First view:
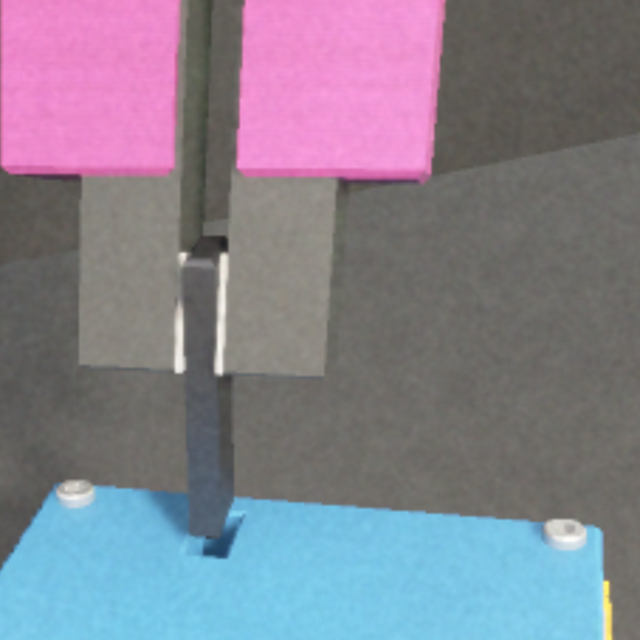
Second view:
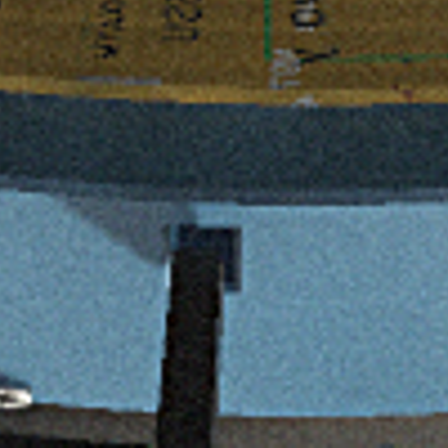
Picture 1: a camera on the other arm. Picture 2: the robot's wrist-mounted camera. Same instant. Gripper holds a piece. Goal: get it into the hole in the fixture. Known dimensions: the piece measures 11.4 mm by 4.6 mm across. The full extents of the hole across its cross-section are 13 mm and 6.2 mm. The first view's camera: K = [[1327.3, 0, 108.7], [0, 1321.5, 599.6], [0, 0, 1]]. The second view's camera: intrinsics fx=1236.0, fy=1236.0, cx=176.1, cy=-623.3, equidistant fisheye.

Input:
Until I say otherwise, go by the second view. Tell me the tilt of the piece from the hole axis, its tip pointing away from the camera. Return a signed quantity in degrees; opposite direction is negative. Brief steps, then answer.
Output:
Tip at [199, 271]
10 mm back along its center line: [193, 357]
If it were straight, that would be at [193, 357]
The difference has a component of 0.4 px nearer to the camera
At about 4.17 px/mm, that's 0.4 / 4.17 = 0.1 mm
Its back end leans asin(0.1 / 10) = 1° that way, so its tip points further from the camera
Answer: 1
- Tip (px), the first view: [212, 522]
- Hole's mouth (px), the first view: [212, 532]
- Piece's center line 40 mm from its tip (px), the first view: [207, 268]
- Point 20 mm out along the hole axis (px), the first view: [210, 414]
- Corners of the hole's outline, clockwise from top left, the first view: [202, 509], [241, 513], [224, 556], [183, 552]
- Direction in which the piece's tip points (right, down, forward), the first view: [0.06, 0.84, 0.55]
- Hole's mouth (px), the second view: [202, 260]
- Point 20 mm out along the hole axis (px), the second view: [189, 435]
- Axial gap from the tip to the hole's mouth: 1.6 mm
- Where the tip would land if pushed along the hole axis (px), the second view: [200, 258]
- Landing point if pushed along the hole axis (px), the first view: [212, 530]

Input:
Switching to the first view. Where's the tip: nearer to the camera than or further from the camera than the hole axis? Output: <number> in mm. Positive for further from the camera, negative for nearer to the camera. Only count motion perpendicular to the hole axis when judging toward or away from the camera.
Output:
0.4

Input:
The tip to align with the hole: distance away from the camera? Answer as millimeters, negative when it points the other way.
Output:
-0.4
